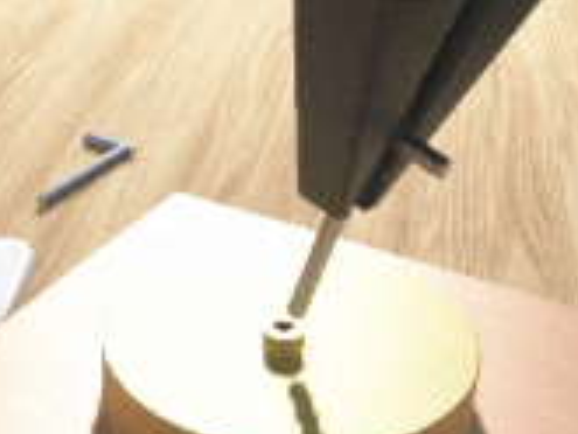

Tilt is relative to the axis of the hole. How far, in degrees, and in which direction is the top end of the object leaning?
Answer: 14° to the right
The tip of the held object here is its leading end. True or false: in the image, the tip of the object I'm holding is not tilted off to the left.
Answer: False
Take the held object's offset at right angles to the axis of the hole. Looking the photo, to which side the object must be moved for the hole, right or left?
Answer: Left
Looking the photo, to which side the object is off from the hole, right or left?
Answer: Right
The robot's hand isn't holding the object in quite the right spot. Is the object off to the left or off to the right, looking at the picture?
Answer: It's off to the right.
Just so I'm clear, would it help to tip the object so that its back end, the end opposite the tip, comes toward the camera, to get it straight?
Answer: No
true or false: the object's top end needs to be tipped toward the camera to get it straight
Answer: false
